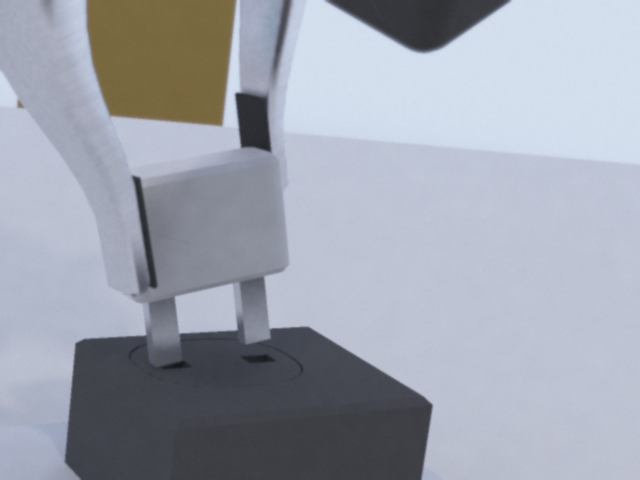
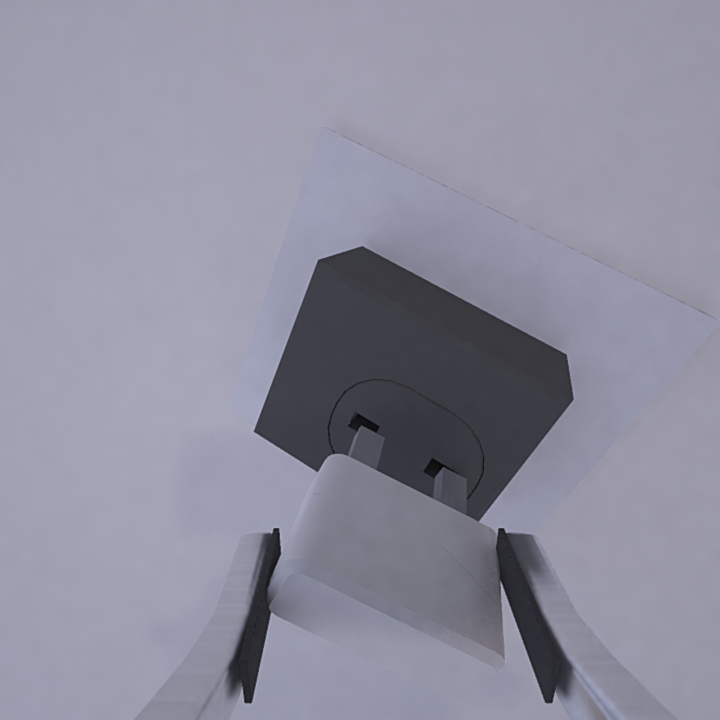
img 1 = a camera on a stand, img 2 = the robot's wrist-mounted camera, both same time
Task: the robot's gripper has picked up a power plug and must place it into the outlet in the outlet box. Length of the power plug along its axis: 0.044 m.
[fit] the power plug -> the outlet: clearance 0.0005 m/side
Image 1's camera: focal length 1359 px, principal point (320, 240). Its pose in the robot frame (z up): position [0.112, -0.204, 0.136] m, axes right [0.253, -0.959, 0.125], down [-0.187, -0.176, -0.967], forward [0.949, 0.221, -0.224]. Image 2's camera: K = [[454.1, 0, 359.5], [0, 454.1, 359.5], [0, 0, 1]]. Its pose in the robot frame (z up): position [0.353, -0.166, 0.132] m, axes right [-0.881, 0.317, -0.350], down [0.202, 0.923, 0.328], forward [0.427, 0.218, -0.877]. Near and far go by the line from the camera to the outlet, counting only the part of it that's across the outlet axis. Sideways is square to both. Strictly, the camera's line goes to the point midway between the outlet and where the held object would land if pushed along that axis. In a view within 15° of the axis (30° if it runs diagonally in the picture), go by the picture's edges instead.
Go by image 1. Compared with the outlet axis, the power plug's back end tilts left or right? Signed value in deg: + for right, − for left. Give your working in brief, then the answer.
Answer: Leading end at (211, 352)
30 mm back along its center line: (197, 224)
If it were straight, that would be at (225, 224)
The difference has a component of 28.4 px left
At about 4.53 px/mm, that's 28.4 / 4.53 = 6.3 mm
Its back end leans asin(6.3 / 30) = 12° that way, so its leading end points right
Final answer: -12

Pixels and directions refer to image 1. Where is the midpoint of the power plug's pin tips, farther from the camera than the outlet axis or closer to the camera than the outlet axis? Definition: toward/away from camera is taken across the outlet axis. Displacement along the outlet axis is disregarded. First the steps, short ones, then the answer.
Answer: Image 1: leading end at (211, 352), outlet at (216, 361)
Image 2: leading end at (410, 456), outlet at (401, 449)
Let g be the gap along the axis, d the offset away from image 1's camera, and s the offset to the right in image 1
s ≈ -1.6 mm
In image 1 it looks 2.0 mm out along the axis: 0.95 g + 0.32 d = 2.0
In image 2 it looks 0.5 mm out along the axis: 0.56 g + 0.71 d - 0.42 s = 0.5
Solving: g = 3.0 mm, d = -2.6 mm
Final answer: Closer

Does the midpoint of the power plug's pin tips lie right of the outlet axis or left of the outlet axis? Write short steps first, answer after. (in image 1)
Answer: Leading end at (211, 352), outlet at (216, 361)
Gap along the axis ≈ 3.0 mm
Pushed straight in, it lands at (209, 364)
Its miss has a component of 6.9 px left
Scale that way ≈ 4.39 px/mm
Offset = 6.9 / 4.39 = 1.6 mm
Final answer: Left

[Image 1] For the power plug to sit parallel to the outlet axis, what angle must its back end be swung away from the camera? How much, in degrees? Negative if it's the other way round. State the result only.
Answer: 1

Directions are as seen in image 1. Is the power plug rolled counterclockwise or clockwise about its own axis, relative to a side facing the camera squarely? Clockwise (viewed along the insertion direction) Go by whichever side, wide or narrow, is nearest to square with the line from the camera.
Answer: Counterclockwise

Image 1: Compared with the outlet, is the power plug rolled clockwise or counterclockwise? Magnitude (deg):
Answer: 3 degrees clockwise

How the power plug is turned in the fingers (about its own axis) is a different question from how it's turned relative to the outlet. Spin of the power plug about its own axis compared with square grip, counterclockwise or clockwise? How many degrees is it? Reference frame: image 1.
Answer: 25 degrees clockwise
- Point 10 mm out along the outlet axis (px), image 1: (221, 320)
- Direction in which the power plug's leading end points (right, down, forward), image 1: [0.08, 0.96, 0.25]
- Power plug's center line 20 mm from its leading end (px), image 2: (399, 521)
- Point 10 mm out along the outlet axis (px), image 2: (389, 470)
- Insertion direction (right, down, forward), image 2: [0.35, -0.33, 0.88]
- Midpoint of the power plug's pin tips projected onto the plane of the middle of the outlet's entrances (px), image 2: (413, 450)

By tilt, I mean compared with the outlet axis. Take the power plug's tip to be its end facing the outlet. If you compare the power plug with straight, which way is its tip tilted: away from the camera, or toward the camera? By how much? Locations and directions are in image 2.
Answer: Toward the camera, 5 degrees

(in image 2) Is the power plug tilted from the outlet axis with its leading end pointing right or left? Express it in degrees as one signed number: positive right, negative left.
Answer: -11

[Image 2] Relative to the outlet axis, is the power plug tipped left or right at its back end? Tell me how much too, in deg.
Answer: 11 degrees right
